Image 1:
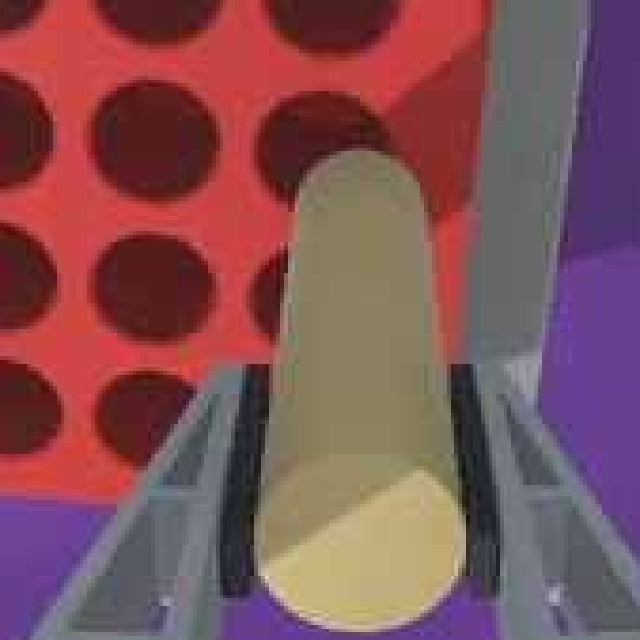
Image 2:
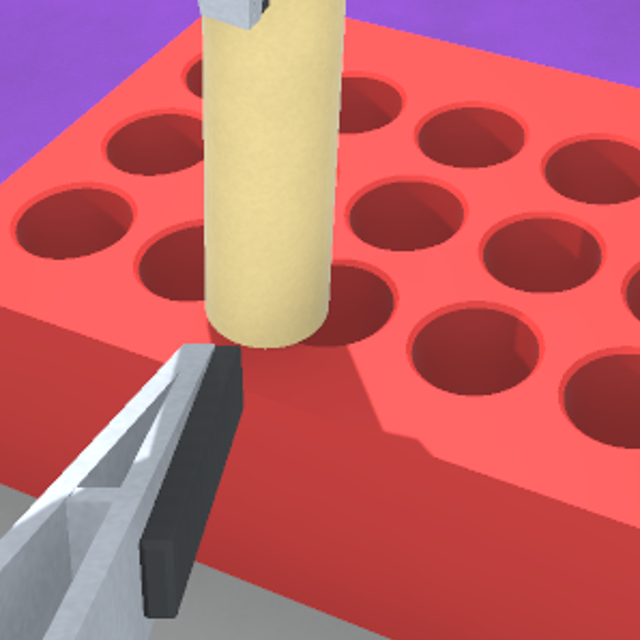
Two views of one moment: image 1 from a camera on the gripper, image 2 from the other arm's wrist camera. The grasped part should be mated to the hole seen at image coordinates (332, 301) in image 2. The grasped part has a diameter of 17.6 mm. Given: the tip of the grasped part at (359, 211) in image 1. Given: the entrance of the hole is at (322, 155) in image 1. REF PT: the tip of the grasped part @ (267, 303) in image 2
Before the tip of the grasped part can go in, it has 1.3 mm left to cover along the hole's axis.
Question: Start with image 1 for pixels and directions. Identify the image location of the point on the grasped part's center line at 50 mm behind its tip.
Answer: (359, 364)

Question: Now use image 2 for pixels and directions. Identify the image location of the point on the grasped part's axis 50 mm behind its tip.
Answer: (273, 17)

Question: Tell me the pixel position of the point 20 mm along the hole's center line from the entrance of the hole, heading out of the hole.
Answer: (322, 191)

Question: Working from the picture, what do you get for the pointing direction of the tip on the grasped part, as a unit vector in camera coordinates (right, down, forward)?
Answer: [-0.10, 0.78, 0.61]

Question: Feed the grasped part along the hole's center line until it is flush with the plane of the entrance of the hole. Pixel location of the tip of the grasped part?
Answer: (268, 310)

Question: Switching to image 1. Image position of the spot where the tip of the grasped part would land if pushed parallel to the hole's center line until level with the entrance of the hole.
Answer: (359, 206)

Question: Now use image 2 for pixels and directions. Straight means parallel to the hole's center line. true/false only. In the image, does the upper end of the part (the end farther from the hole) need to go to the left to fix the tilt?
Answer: true

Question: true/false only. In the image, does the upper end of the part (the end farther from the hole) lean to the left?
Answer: false

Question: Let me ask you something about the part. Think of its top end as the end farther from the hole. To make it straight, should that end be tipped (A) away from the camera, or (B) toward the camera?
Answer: A

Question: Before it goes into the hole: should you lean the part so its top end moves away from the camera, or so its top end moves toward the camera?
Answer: away

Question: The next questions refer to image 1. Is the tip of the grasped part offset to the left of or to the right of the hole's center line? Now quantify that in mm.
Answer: right, 5.5 mm

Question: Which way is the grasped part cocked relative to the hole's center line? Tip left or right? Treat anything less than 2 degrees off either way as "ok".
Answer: ok
